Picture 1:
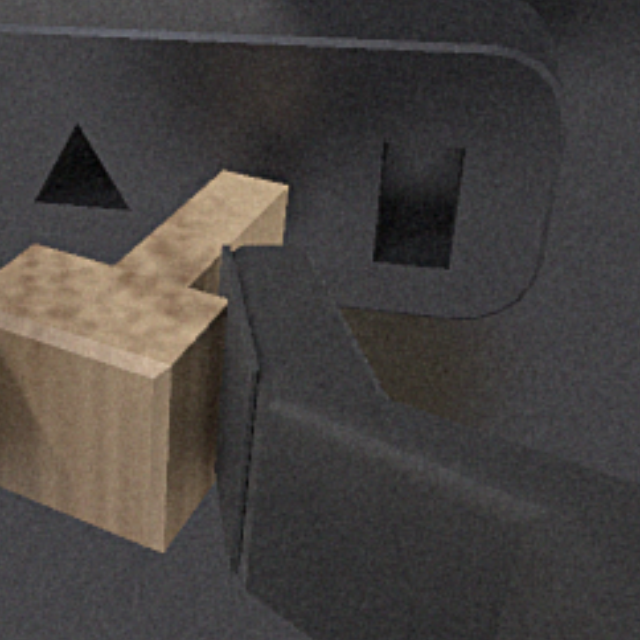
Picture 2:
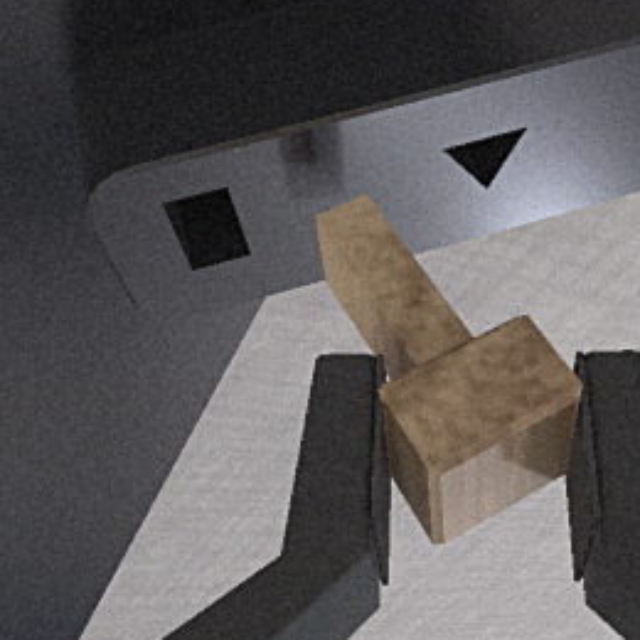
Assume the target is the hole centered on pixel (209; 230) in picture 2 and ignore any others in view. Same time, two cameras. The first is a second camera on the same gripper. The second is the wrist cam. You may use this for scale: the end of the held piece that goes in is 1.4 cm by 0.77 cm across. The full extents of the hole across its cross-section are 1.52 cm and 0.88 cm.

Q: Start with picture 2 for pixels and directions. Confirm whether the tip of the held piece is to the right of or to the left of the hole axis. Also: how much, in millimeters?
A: right, 17.6 mm
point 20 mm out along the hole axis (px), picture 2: (234, 345)
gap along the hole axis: 9.0 mm
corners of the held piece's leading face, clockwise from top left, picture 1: (223, 170), (288, 185), (277, 296), (216, 279)
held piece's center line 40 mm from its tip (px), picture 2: (504, 467)
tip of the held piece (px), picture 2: (346, 239)
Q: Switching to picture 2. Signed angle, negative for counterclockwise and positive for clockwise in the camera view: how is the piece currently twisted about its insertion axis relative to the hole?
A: 3°
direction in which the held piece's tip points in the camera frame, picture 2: [-0.52, -0.67, 0.53]
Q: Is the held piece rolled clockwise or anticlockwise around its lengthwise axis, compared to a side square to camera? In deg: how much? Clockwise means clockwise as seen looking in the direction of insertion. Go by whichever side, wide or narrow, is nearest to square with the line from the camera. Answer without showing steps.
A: clockwise, 17°
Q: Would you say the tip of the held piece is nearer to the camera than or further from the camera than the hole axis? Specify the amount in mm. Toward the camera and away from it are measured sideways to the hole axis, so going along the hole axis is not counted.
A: nearer, 1.4 mm
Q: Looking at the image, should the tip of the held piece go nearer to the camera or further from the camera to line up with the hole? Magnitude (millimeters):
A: further, 1.4 mm
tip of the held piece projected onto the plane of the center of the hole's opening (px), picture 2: (331, 192)
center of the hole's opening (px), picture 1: (417, 207)
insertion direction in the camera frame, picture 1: [0.29, -0.47, 0.83]
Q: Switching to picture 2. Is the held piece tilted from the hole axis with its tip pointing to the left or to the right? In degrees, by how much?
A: left, 13°
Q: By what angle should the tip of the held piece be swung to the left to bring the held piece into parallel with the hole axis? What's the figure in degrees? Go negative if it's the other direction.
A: -13
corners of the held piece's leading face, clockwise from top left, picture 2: (314, 216), (367, 193), (375, 260), (326, 282)
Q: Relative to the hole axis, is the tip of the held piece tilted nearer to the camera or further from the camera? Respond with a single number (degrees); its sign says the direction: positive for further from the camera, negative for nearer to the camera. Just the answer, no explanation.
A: 1
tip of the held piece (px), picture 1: (250, 234)
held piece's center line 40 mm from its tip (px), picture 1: (64, 426)
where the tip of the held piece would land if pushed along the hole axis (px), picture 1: (263, 202)
